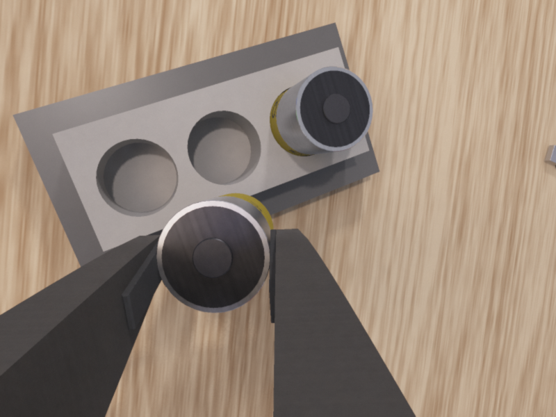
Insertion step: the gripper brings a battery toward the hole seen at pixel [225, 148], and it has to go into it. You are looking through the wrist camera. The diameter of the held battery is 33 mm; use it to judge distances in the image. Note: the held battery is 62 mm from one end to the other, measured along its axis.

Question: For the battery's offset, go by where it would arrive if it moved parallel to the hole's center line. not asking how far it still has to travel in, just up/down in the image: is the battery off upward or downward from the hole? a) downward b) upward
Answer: a

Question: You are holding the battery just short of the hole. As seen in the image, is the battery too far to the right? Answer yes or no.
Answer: Yes

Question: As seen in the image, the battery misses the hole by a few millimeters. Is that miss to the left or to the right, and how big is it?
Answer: To the right, 2.5 mm

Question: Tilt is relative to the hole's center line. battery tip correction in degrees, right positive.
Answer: -16
